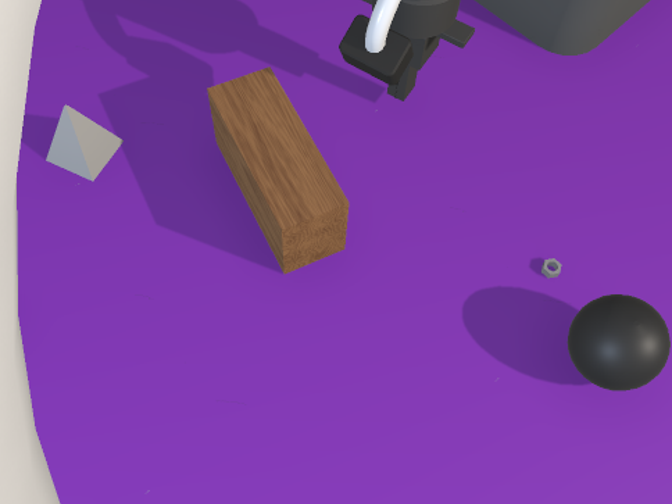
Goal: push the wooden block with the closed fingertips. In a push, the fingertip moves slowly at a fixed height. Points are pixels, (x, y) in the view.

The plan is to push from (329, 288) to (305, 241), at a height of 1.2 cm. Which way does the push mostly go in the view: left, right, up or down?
up

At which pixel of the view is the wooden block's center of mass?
(277, 170)

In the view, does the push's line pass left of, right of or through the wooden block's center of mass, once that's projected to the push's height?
Through it

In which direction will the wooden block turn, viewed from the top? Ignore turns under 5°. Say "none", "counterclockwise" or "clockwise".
none
